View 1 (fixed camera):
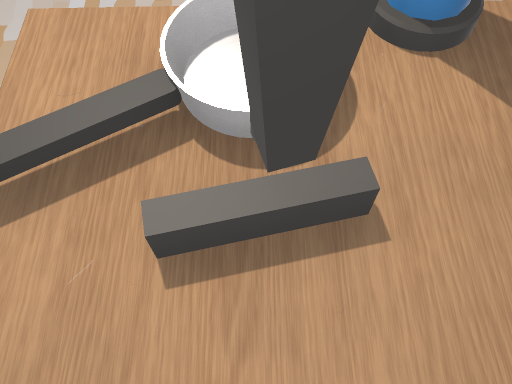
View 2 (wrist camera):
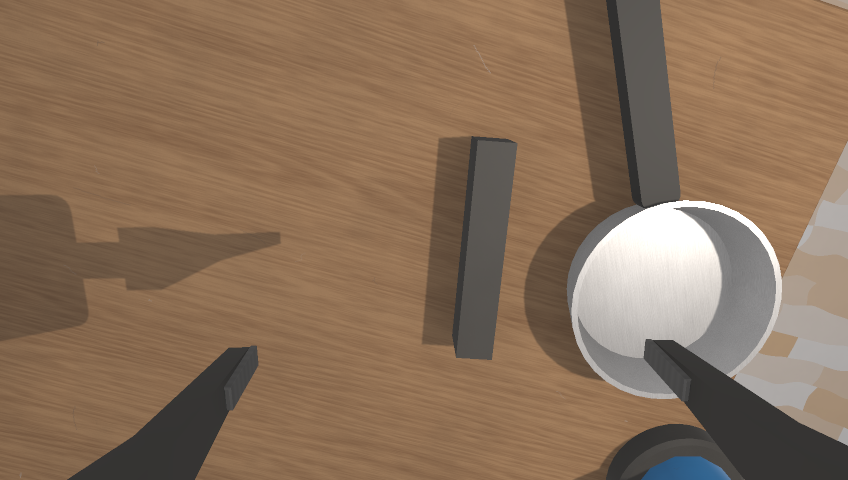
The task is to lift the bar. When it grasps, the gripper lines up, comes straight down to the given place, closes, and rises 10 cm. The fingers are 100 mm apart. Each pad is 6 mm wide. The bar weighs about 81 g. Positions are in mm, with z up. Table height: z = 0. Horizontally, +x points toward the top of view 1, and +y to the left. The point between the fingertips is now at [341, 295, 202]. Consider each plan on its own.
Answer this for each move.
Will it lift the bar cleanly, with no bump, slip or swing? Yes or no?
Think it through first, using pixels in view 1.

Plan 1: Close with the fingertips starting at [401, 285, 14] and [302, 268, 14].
Open fingertips: [253, 176] and [288, 345]
Their height above the table: 14 mm
Way in: clear.
The fingers overlap it by 17 mm from their tips.
Width at the pads: 21 mm
Once gripped, the pads press on it head-on.
Weight: about 81 g
Center of mass: [261, 208], 1 mm horizontally from the middle of where it's gripped
The pads can hold that.
Answer: Yes

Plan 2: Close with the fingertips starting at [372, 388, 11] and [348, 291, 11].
Open fingertips: [77, 223] and [243, 261]
Their height above the table: 11 mm
Way in: clear.
The fingers overlap it by 20 mm from their tips.
They meet a corner or a slope.
That's too steep for friction to hold.
Answer: No

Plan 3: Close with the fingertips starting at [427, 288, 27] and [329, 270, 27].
Open fingertips: [249, 129] and [282, 286]
Their height above the table: 27 mm
Way in: a finger hits the pan at [251, 112].
Answer: No

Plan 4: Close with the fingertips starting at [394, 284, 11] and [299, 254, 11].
Open fingertips: [256, 188] and [316, 354]
Their height above the table: 11 mm
Way in: clear.
The fingers overlap it by 21 mm from their tips.
Width at the pads: 21 mm
Once gripped, the pads press on it head-on.
Weight: about 81 g
Center of mass: [261, 208], 2 mm horizontally from the middle of where it's gripped
The pads can hold that.
Answer: Yes

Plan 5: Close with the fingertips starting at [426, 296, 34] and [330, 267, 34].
Open fingertips: [234, 123] and [290, 278]
Their height above the table: 34 mm
Way in: clear.
Between the pads: nothing. They close 2 mm short of it.
Answer: No
